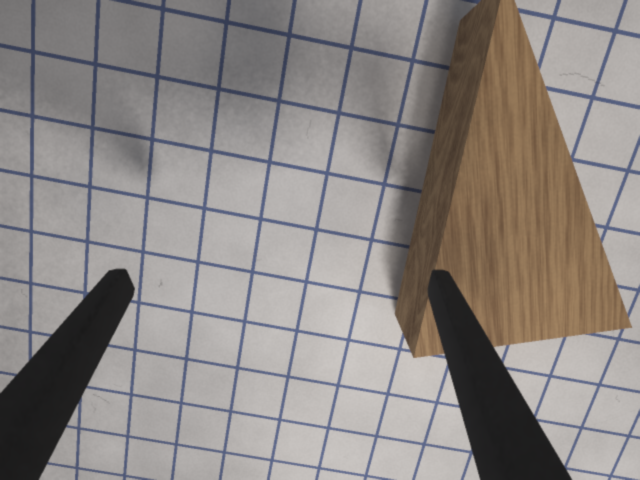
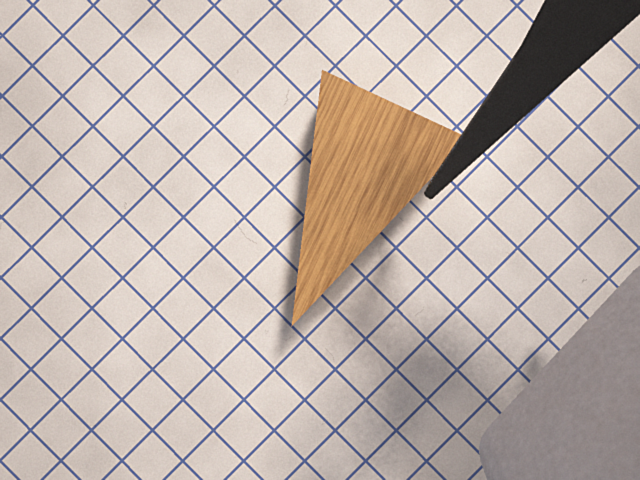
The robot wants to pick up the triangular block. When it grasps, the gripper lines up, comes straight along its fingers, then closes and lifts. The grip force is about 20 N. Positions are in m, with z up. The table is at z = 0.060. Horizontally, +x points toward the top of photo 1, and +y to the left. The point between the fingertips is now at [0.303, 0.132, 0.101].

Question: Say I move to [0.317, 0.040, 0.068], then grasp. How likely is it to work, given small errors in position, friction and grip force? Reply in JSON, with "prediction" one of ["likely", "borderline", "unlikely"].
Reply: {"prediction": "unlikely"}

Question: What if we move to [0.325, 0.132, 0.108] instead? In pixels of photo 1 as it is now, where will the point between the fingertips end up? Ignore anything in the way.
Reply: [273, 200]
